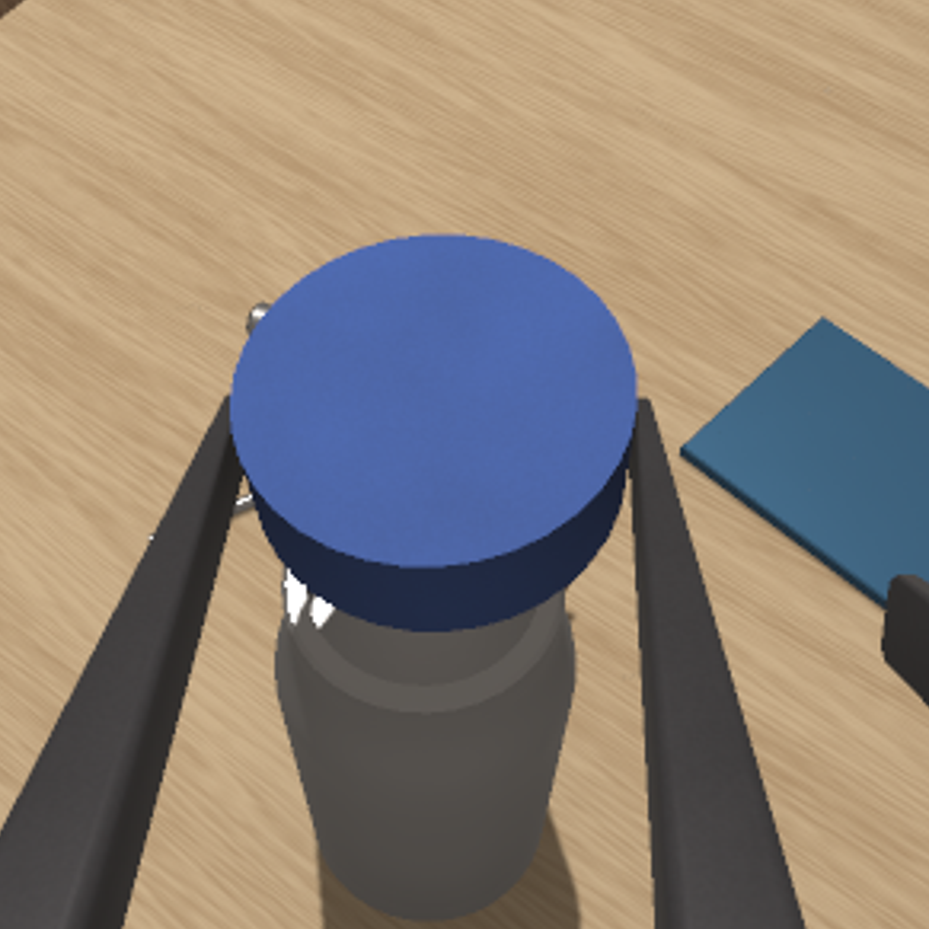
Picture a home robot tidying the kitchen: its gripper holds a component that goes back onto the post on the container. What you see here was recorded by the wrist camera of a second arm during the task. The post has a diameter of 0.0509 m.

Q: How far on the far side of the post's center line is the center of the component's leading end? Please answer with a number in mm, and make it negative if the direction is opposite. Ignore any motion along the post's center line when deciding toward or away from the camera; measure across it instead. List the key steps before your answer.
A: Bottom at (438, 466), post at (423, 579)
Gap along the axis ≈ 38.7 mm
Pushed straight on, it lands at (438, 589)
Its miss has a component of 10.5 px to the near side
Scale that way ≈ 4.95 px/mm
Offset = 10.5 / 4.95 = 2.1 mm
Final answer: -2.1
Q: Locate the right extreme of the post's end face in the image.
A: (560, 577)
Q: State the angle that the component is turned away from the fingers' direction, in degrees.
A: 72 deg
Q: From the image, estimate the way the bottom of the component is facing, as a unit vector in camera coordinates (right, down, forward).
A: [0.07, 0.44, 0.89]
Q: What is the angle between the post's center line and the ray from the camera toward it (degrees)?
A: 29 deg
